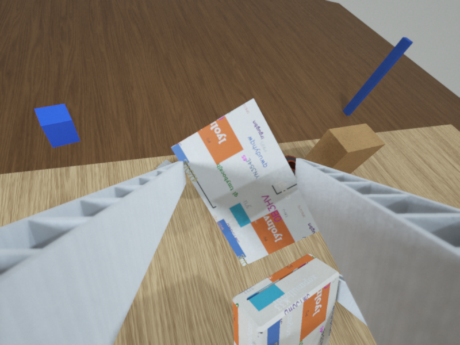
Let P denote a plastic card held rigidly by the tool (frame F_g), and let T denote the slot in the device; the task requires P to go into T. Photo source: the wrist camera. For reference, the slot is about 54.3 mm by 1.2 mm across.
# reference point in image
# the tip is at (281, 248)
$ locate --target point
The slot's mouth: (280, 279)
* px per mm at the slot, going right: 1.6
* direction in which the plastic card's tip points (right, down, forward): [0.49, 0.86, 0.14]
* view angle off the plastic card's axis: 60°
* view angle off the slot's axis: 47°
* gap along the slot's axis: 23.8 mm
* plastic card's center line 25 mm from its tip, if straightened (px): (283, 211)
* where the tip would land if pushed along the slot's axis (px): (280, 279)
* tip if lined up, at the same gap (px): (281, 248)
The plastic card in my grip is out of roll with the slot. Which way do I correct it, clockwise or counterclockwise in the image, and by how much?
Counterclockwise, by 35°.
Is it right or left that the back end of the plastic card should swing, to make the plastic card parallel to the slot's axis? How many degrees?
29° right
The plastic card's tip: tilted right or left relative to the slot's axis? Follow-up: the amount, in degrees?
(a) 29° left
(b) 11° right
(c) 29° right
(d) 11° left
c
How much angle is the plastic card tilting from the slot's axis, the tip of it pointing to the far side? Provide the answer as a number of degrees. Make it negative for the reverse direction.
-1
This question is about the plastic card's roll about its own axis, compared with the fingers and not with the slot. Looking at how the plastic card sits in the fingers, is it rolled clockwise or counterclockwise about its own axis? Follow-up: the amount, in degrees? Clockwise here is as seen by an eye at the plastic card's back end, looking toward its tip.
2° clockwise
